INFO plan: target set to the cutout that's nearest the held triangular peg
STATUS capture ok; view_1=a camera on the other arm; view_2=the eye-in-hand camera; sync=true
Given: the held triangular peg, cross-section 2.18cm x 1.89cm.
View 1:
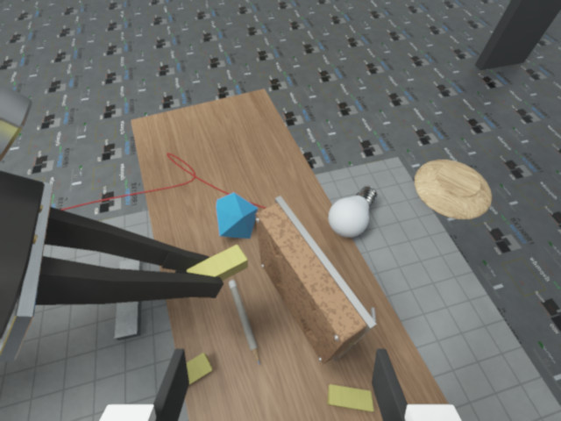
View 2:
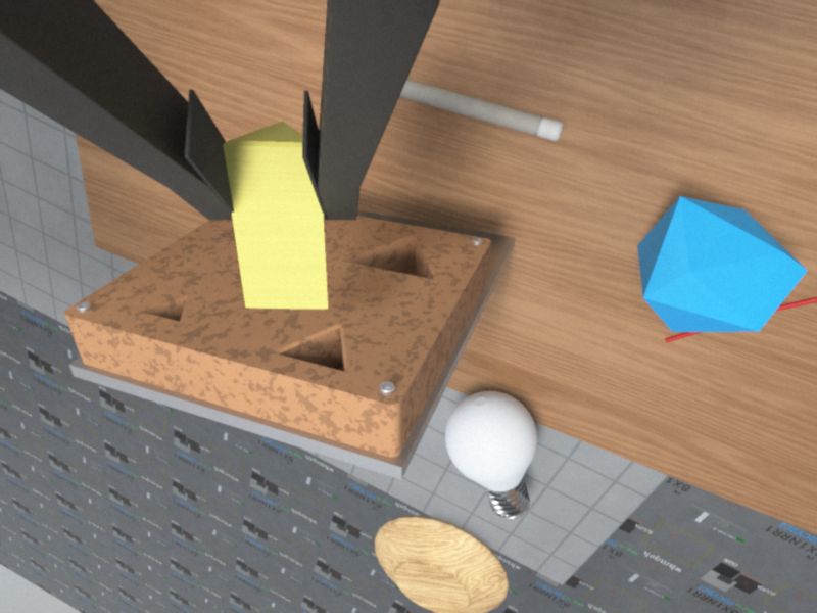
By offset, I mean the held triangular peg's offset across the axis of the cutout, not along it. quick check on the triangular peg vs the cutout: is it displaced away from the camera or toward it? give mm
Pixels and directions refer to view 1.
toward the camera, 12.9 mm

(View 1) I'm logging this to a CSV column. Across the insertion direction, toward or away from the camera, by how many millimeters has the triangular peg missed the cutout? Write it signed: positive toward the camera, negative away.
12.9

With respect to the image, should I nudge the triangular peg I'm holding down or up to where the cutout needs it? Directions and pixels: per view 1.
down

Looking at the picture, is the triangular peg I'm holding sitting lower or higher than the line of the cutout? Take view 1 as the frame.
higher

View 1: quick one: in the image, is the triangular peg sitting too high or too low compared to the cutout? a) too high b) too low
a
